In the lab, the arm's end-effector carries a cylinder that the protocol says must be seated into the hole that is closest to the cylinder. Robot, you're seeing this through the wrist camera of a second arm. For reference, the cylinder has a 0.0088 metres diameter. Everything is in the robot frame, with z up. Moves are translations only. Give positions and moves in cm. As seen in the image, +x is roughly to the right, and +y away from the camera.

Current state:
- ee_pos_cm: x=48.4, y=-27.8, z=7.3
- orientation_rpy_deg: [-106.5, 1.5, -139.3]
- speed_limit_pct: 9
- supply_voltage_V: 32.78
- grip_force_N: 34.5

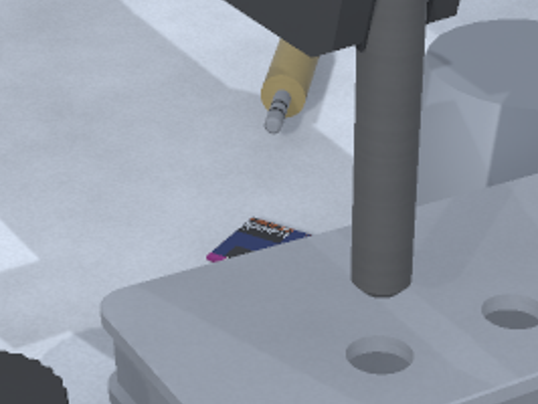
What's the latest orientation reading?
[-106.5, 1.5, -139.3]
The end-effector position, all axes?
x=48.4, y=-27.8, z=7.3
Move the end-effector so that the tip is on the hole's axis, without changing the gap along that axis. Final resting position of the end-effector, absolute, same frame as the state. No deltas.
x=48.4, y=-27.8, z=7.3
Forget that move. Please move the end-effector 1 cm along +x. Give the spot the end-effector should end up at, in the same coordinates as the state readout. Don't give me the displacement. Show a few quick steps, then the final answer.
Now at x=48.4, y=-27.8, z=7.3
Move by x=1.0, y=0.0, z=0.0
x: 48.4 + 1.0 = 49.4
y: -27.8 + 0.0 = -27.8
z: 7.3 + 0.0 = 7.3
Answer: x=49.4, y=-27.8, z=7.3
